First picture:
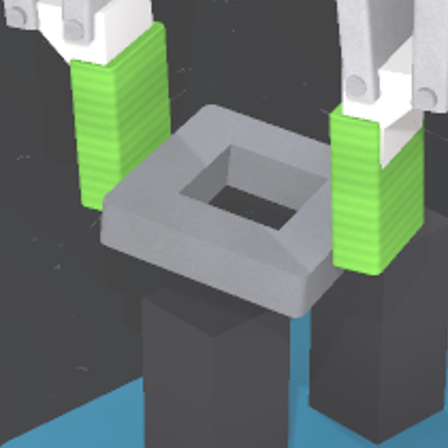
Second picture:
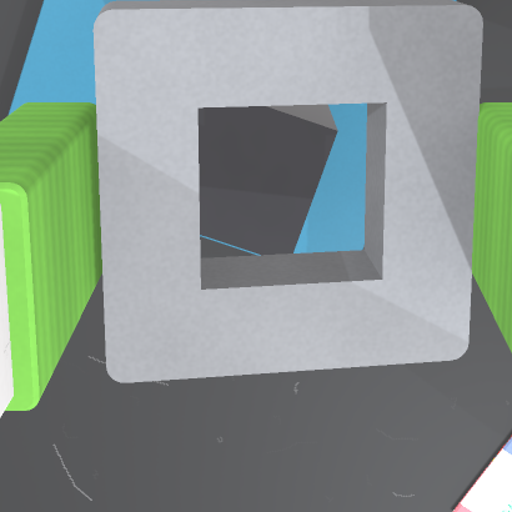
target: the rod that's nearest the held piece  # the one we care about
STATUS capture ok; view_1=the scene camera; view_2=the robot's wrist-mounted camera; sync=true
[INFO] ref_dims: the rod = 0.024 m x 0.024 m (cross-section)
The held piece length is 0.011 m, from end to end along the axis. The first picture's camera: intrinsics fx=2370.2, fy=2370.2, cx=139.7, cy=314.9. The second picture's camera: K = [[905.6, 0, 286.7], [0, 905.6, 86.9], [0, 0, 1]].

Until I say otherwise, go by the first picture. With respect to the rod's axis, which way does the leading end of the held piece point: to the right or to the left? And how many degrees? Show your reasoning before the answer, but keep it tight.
Leading end at [249, 227]
10 mm back along its center line: [253, 190]
If it were straight, that would be at [249, 188]
The difference has a component of 4.0 px to the right
At about 4.52 px/mm, that's 4.0 / 4.52 = 0.9 mm
Its tail end leans asin(0.9 / 10) = 5° that way, so its leading end points to the left
Answer: 5 deg left
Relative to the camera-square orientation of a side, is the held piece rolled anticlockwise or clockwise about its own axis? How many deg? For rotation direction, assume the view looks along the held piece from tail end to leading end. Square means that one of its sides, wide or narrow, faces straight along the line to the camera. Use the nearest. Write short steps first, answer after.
Across its leading end, its midline runs from [151, 191] to [350, 265]
Square to the camera, that would run from [138, 214] to [361, 240]
So it's rolled about 24° clockwise
Answer: 24 deg clockwise
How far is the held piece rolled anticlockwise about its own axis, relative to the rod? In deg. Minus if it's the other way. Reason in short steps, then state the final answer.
Across its leading end, its midline runs from [151, 191] to [350, 265]
Matched to the rod, that would run from [175, 176] to [327, 281]
So it's rolled about 19° anticlockwise
Answer: 19
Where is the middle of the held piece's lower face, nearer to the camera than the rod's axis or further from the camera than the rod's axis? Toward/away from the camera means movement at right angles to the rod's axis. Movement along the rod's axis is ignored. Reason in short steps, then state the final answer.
The first picture: leading end at [249, 227], rod at [216, 298]
The second picture: leading end at [281, 172], rod at [244, 175]
Let g be the gap along the axis, d the offset away from the first picture's camera, and s the offset to the right in the first picture
s ≈ 7.4 mm
In the first picture it looks 15.9 mm out along the axis: 0.86 g + 0.51 d = 15.9
In the second picture it looks -0.9 mm out along the axis: 0.25 g - 0.8 d - 0.54 s = -0.9
Solving: g = 17.5 mm, d = 1.6 mm
Answer: Further
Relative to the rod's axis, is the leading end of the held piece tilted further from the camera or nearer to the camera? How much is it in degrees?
5 deg further
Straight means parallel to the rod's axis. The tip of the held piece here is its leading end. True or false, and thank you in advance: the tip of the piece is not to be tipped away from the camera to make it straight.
True
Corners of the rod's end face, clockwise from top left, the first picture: [141, 297], [219, 261], [291, 300], [213, 337]
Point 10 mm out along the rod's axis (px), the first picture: [216, 260]
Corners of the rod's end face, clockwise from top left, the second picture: [198, 83], [337, 130], [289, 264], [152, 219]
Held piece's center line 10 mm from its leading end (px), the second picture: [292, 194]
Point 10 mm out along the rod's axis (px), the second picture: [242, 191]
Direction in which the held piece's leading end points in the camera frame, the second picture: [-0.14, -0.19, 0.97]
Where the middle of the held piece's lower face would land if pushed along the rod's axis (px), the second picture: [280, 146]
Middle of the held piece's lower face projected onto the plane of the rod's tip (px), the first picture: [248, 295]
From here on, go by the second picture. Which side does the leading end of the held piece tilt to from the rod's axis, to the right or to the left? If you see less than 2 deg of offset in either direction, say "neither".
Left
